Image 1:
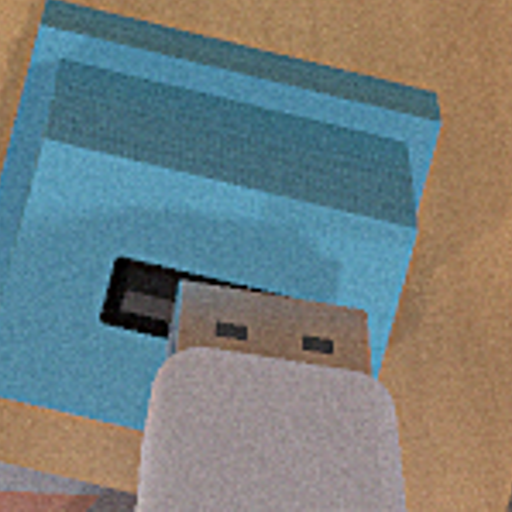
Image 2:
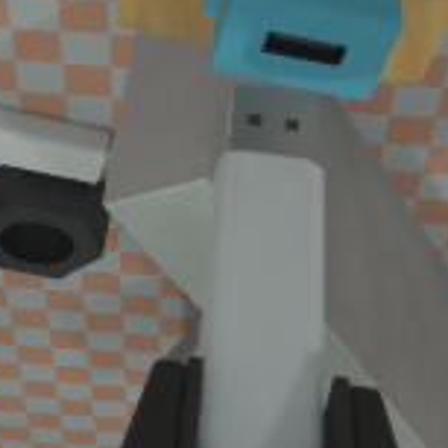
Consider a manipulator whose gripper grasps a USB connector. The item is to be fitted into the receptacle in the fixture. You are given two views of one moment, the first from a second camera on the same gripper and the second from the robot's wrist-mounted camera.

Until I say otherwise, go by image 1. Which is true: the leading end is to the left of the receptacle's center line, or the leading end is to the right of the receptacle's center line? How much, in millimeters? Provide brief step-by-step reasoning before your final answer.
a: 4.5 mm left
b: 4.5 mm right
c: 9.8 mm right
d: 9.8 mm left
Leading end at (267,327), receptacle at (197,310)
Gap along the axis ≈ 7.0 mm
Pushed straight in, it lands at (267,272)
Its miss has a component of 68.2 px to the right
Scale that way ≈ 15.29 px/mm
Offset = 68.2 / 15.29 = 4.5 mm
=> b

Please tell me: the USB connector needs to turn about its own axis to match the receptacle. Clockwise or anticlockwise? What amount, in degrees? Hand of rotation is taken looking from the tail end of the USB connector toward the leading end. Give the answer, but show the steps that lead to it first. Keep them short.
Across its leading end, its midline runs from (172,312) to (361,342)
Matched to the receptacle, that would run from (174,305) to (359,349)
So it's rolled about 4° anticlockwise
=> clockwise, 4°

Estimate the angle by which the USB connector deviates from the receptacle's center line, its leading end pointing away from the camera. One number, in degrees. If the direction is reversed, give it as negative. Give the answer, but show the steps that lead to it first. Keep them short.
Leading end at (267,327)
10 mm back along its center line: (268,411)
If it were straight, that would be at (267,414)
The difference has a component of 3.5 px nearer to the camera
At about 16.36 px/mm, that's 3.5 / 16.36 = 0.2 mm
Its tail end leans asin(0.2 / 10) = 1° that way, so its leading end points further from the camera
=> +1

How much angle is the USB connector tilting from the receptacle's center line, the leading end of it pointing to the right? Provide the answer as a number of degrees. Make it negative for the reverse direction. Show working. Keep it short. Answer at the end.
Leading end at (267,327)
10 mm back along its center line: (268,411)
If it were straight, that would be at (267,414)
The difference has a component of 1.0 px to the right
At about 17.09 px/mm, that's 1.0 / 17.09 = 0.1 mm
Its tail end leans asin(0.1 / 10) = 1° that way, so its leading end points to the left
=> -1

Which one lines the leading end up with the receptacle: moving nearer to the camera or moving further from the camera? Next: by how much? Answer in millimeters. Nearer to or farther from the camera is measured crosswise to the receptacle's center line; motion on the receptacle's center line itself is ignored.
further, 2.7 mm

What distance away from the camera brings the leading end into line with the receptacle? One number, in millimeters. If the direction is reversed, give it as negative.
+2.7
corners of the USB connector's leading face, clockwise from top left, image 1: (178,277), (367,308), (355,376), (166,346)
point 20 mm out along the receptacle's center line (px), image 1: (187,486)
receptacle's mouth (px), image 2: (304,49)
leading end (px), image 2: (272,97)
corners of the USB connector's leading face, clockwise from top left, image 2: (233,82), (316,94), (310,112), (229,101)
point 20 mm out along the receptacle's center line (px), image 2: (303,167)
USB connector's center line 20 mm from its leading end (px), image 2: (266,228)
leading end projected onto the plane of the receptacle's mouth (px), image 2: (273,59)
